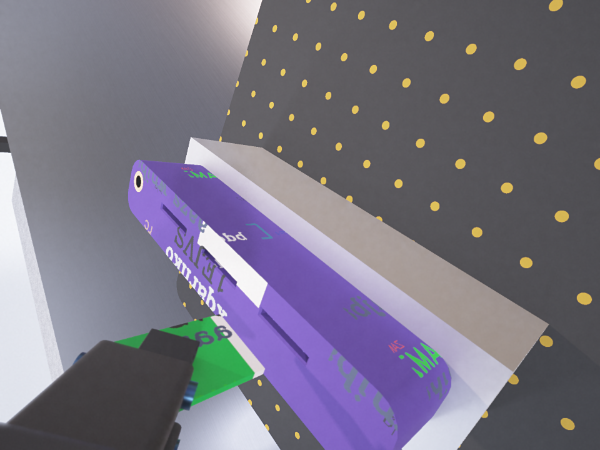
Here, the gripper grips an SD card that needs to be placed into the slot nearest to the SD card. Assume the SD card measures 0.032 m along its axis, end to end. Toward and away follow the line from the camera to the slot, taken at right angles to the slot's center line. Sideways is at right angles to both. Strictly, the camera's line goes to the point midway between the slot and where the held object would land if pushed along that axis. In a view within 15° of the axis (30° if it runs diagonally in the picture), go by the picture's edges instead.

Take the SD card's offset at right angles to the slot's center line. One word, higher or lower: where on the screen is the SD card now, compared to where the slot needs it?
higher
